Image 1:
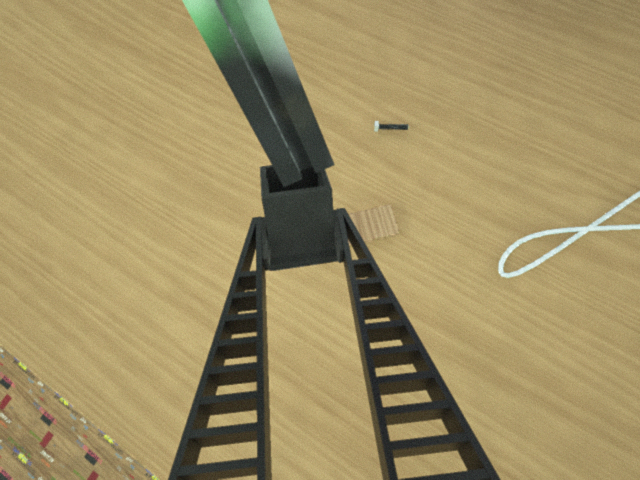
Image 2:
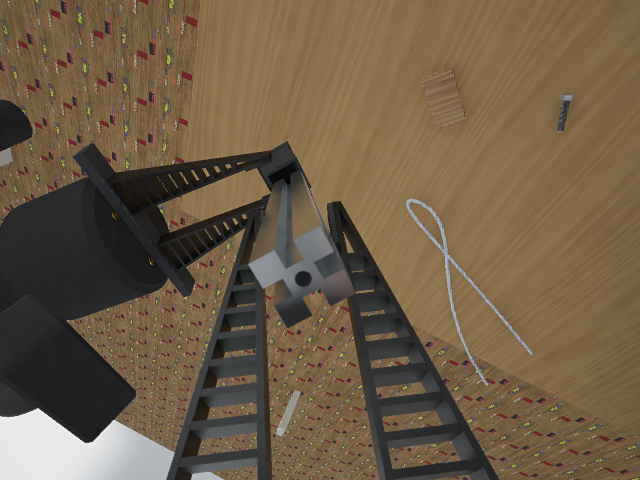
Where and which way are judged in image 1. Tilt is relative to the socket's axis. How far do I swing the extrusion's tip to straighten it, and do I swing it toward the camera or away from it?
6°, toward the camera
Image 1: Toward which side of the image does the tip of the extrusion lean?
Right
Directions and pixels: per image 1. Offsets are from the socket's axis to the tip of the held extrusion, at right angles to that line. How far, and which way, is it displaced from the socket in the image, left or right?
4 mm right
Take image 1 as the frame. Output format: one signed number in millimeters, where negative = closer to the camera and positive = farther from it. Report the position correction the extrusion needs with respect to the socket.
-1
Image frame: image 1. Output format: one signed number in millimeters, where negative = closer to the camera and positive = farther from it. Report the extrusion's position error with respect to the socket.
1
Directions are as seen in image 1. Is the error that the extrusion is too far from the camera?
Yes
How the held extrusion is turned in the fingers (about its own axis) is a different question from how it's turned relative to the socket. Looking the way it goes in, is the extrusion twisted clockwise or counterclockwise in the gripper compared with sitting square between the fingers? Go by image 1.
It's twisted counterclockwise in the gripper.
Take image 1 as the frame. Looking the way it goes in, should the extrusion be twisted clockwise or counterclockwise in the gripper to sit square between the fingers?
It should be twisted clockwise in the gripper.
